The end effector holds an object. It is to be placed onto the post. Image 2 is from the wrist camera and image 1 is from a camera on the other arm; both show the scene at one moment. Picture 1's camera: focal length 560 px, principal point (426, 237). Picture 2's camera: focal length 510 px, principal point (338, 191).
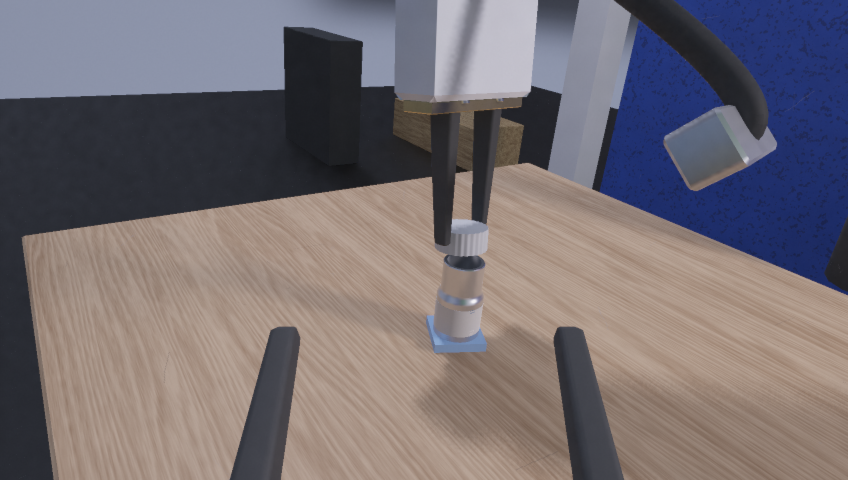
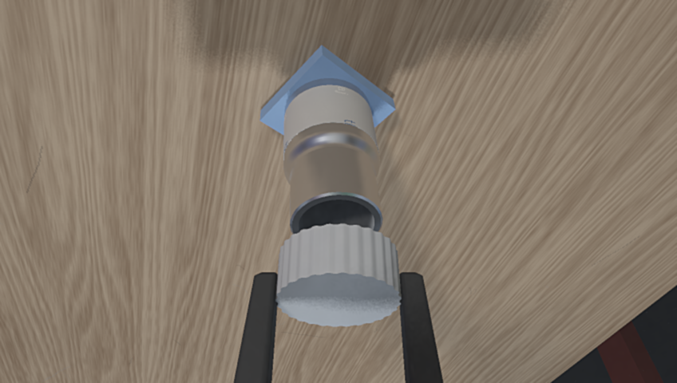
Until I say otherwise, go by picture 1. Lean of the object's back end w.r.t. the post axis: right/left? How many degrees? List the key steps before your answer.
Leading end at (460, 247)
10 mm back along its center line: (461, 231)
If it were straight, that would be at (462, 232)
The difference has a component of 1.2 px left
At about 1.69 px/mm, that's 1.2 / 1.69 = 0.7 mm
Its back end leans asin(0.7 / 10) = 4° that way, so its leading end points right
Answer: left, 4°
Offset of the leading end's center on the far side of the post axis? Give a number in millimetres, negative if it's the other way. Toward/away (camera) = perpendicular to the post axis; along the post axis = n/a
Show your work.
Picture 1: leading end at (460, 247), post at (464, 260)
Picture 2: leading end at (338, 256), post at (336, 225)
Let g be the gap along the axis, d the offset away from picture 1's camera, and s the offset to the right in picture 1
s ≈ -3.2 mm
In picture 1 it looks 7.5 mm out along the axis: 0.89 g + 0.45 d = 7.5
In picture 2 it looks -0.1 mm across the axis (right is positive): -0.87 d - 0.5 s = -0.1
Solving: g = 7.4 mm, d = 2.0 mm
Answer: 2.0
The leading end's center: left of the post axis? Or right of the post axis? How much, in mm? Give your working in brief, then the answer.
Leading end at (460, 247), post at (464, 260)
Gap along the axis ≈ 7.4 mm
Pushed straight on, it lands at (459, 258)
Its miss has a component of 5.4 px left
Scale that way ≈ 1.66 px/mm
Offset = 5.4 / 1.66 = 3.3 mm
Answer: left, 3.3 mm
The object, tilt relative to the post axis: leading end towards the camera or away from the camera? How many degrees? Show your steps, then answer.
If it were straight, the object would be seen about 65° from end-on
It's seen about 72° from end-on
Its back end leans 72 - 65 = 7° away from the camera, so its leading end points towards the camera
Answer: towards, 7°
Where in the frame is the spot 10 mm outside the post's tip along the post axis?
(466, 245)
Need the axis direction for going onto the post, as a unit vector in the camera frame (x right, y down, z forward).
[-0.09, 0.90, 0.42]
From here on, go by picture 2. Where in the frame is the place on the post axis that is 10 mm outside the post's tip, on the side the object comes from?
(338, 255)
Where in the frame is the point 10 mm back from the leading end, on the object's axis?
(338, 290)
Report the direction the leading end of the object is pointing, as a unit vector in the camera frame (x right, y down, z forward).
[0.00, -0.80, 0.60]
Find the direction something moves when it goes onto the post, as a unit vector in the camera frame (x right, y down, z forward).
[-0.06, -0.72, 0.69]
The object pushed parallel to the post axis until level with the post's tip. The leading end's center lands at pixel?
(336, 234)
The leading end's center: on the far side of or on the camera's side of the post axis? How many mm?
far side, 3.8 mm
